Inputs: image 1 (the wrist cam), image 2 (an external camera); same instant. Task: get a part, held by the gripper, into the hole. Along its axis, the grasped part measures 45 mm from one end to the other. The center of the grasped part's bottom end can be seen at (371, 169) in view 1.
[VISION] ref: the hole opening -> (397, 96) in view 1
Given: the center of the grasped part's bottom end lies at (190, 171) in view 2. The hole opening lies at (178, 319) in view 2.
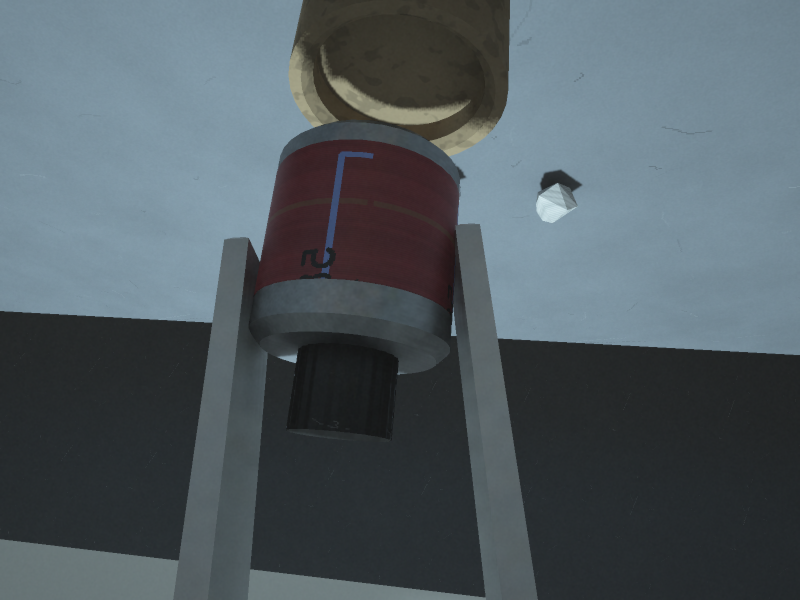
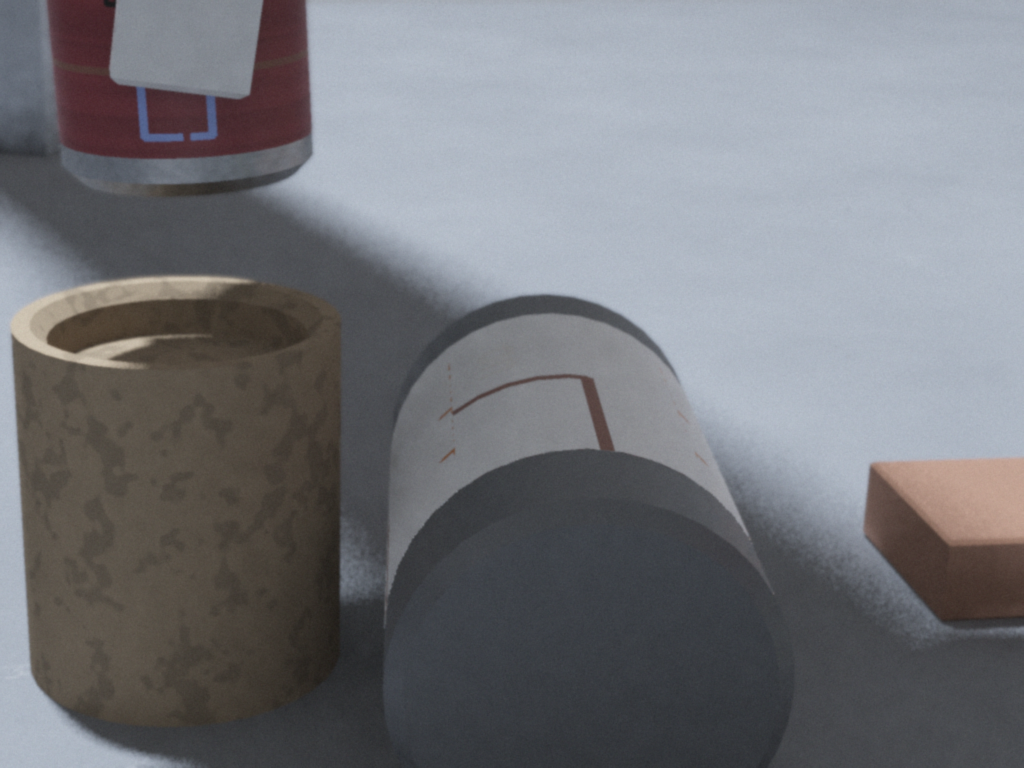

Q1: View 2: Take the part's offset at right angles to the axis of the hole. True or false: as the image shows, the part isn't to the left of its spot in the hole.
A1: True
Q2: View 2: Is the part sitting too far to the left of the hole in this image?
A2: No
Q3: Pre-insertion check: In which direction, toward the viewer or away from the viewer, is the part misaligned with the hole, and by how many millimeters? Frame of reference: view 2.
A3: Away from the viewer, 3.0 mm
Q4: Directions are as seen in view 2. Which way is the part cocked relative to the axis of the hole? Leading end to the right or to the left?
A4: Right
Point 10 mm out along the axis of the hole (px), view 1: (392, 138)
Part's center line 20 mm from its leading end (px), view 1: (358, 275)
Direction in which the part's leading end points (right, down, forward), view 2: [0.01, 0.94, 0.33]
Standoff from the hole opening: 18.5 mm
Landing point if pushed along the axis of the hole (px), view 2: (193, 312)
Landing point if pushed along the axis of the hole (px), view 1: (382, 87)
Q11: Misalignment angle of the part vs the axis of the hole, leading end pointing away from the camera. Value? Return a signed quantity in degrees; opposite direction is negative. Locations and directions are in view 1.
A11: -3
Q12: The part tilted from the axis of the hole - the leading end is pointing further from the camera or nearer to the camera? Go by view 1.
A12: Nearer
